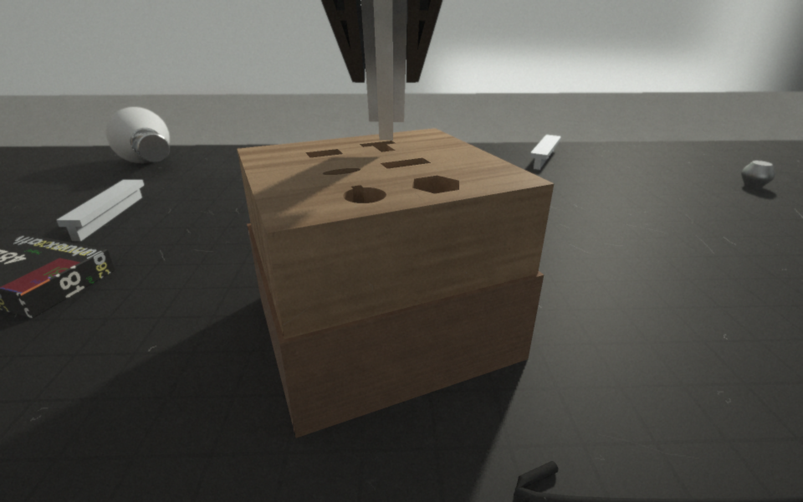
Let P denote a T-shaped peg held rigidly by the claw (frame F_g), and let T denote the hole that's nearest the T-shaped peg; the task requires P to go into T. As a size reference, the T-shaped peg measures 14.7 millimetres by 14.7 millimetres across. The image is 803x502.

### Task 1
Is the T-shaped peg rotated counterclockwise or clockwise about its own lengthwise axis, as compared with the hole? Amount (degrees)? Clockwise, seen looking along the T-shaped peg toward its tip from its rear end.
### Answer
Clockwise, 23°
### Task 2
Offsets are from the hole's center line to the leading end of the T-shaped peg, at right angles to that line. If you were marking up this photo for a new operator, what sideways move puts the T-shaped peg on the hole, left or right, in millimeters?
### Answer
Left, 2 mm
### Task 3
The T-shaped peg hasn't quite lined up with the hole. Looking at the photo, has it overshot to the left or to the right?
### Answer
It has overshot to the right.
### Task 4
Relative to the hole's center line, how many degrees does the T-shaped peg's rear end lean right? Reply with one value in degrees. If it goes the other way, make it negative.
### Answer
0
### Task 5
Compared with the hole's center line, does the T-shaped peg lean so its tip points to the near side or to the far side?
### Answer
Far side
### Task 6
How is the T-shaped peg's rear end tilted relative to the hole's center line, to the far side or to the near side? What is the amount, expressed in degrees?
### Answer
Near side, 33°
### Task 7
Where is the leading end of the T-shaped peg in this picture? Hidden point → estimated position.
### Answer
[386, 126]
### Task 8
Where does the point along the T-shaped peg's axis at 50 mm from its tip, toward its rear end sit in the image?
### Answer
[384, 12]
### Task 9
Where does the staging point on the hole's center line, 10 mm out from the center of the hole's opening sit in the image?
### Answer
[381, 123]
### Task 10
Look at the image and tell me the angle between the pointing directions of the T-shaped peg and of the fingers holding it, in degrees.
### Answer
8°
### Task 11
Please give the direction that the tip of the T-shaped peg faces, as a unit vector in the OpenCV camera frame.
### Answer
[-0.01, 0.48, 0.88]
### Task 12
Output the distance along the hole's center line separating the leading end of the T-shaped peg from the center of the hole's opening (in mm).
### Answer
9 mm
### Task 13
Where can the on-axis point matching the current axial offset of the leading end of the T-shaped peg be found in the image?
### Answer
[381, 126]
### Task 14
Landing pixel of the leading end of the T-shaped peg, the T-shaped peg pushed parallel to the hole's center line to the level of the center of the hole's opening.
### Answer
[386, 147]
